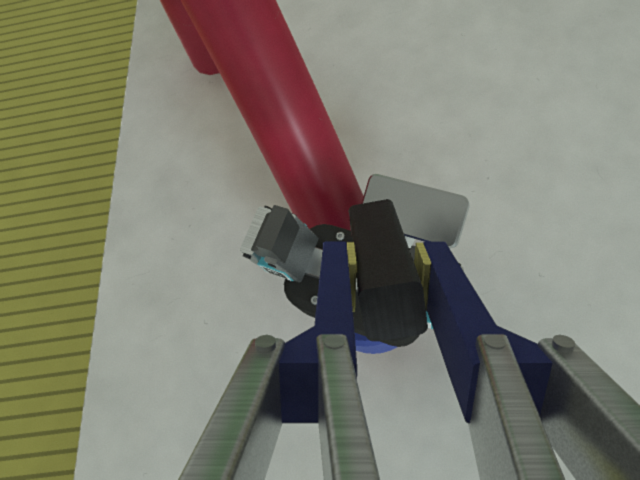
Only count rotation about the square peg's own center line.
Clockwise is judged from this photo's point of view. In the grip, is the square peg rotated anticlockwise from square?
yes
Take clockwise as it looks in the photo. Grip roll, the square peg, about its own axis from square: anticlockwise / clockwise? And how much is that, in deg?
anticlockwise, 11°
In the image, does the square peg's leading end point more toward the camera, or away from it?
away
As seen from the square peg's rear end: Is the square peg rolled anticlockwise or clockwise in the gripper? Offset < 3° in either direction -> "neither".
anticlockwise
